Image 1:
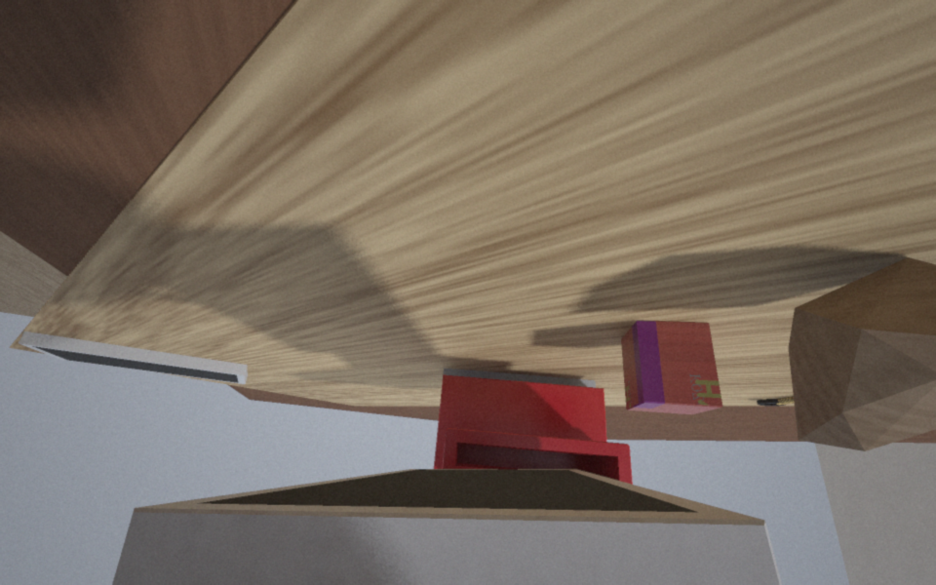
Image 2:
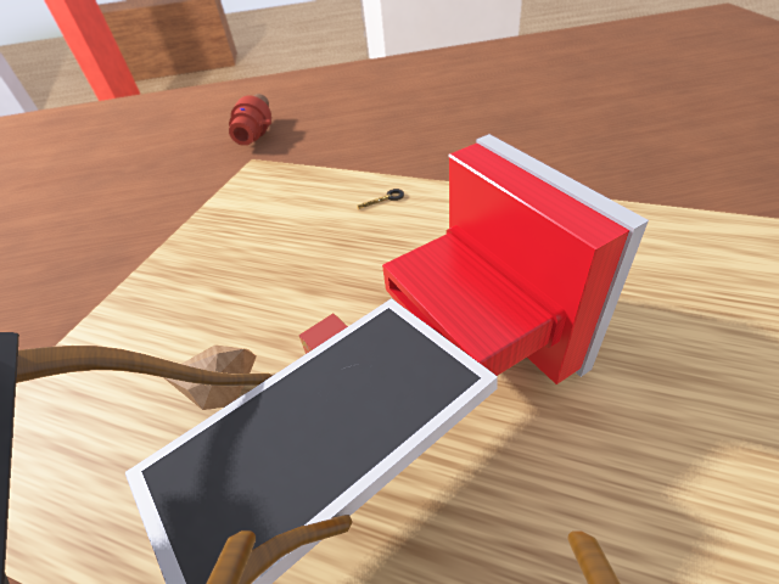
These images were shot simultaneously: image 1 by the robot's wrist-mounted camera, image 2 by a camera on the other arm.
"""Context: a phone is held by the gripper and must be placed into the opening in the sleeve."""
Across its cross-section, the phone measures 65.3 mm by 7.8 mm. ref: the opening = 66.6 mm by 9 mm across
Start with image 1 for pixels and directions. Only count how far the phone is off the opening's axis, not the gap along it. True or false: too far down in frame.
True
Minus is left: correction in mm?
19 mm
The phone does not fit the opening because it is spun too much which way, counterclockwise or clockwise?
counterclockwise
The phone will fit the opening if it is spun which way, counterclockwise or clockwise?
clockwise
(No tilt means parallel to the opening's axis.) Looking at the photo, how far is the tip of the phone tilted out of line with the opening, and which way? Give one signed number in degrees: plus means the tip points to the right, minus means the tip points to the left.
8°
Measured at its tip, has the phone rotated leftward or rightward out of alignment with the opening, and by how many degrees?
Rightward, 8°
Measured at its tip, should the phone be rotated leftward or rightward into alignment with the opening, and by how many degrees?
Leftward, 8°
